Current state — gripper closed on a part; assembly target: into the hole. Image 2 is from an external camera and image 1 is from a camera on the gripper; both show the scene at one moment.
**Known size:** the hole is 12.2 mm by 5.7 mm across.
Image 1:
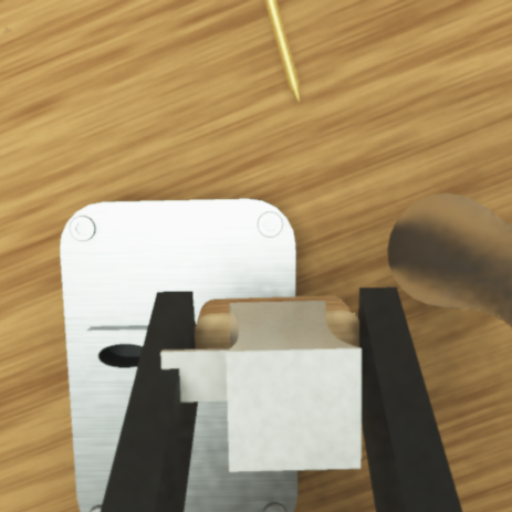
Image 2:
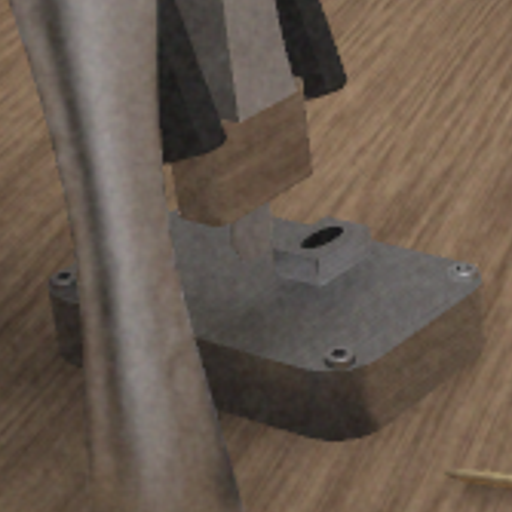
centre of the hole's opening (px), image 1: (124, 355)
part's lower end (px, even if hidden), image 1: (270, 316)
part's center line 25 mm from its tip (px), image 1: (276, 340)
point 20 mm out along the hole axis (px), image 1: (108, 377)
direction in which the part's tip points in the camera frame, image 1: [-0.01, -0.19, 0.98]
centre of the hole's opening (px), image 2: (322, 237)
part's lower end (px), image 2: (254, 253)
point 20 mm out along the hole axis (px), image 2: (313, 142)
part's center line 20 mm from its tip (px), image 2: (241, 149)
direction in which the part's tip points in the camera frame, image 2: [0.04, 0.81, 0.59]
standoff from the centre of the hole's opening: 12 mm
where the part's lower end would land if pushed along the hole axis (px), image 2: (261, 311)
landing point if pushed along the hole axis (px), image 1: (269, 307)
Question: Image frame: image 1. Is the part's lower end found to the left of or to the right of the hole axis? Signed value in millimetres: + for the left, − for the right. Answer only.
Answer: -32
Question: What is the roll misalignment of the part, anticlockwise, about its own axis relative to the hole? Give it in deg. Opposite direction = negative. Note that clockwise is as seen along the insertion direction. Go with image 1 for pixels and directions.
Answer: 0
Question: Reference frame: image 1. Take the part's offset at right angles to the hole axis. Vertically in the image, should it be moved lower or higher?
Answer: Lower
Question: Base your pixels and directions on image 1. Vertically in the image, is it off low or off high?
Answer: High
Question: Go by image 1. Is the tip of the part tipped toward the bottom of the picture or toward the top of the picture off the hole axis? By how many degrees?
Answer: 0°
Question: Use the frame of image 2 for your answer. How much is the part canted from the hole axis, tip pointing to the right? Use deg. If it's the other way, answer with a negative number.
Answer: +1
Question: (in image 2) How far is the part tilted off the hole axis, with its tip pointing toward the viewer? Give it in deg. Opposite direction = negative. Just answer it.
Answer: -1
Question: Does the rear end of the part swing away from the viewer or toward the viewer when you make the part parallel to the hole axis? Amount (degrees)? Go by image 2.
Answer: 1° away
